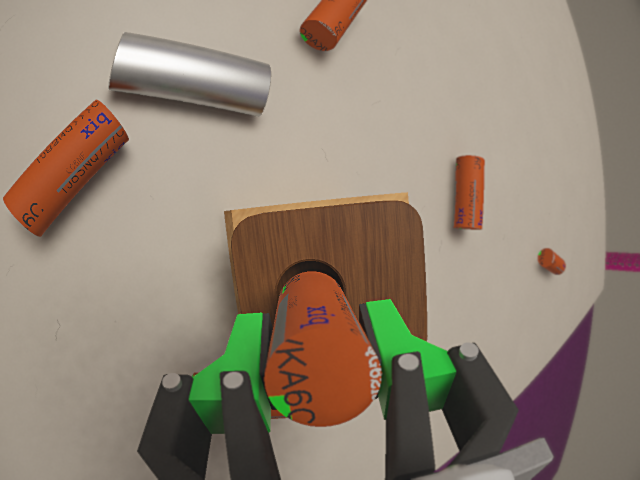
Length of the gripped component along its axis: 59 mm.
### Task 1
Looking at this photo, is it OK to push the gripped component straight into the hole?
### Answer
Yes. It's lined up and straight, so push it straight in.
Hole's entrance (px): (310, 294)
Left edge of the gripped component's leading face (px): (278, 308)
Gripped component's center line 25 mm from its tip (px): (315, 327)
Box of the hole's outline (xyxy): [276, 261, 344, 326]
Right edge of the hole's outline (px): (343, 289)
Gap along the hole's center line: 1.26 cm
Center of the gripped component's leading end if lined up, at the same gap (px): (311, 303)
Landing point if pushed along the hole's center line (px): (310, 295)
